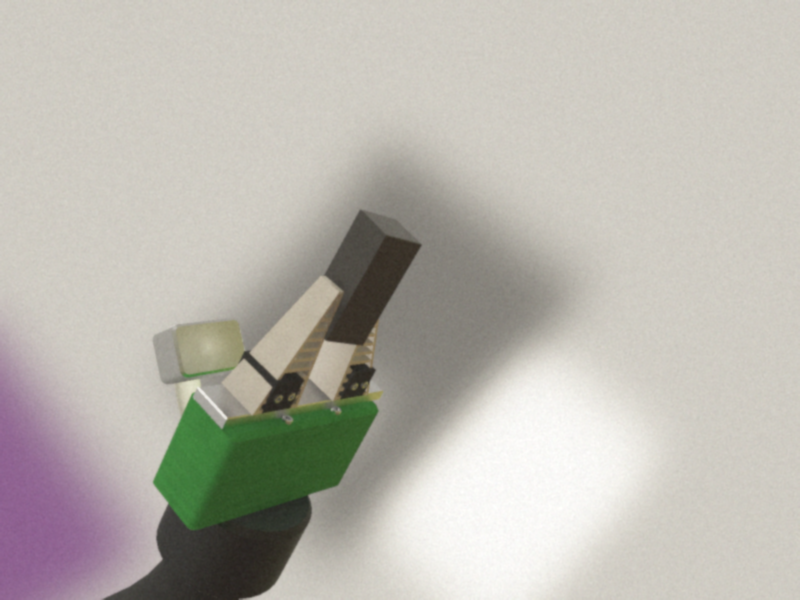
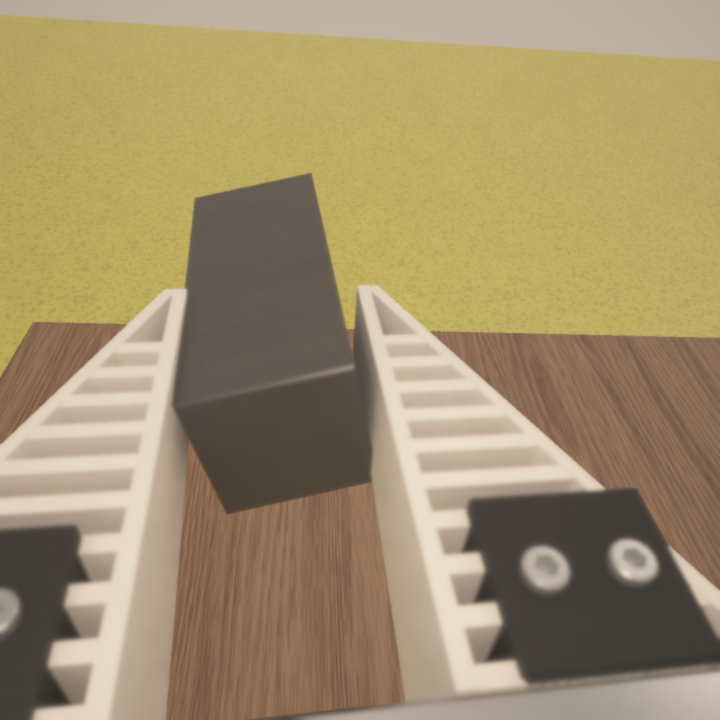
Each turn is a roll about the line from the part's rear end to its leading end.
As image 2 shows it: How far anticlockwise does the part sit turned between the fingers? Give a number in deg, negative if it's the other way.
12

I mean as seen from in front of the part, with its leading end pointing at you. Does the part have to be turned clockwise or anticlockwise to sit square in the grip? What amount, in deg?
Anticlockwise, 12°

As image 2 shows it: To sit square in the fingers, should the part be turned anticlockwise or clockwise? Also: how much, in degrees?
Clockwise, 12°

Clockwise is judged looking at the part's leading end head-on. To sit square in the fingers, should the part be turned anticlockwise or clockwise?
Anticlockwise
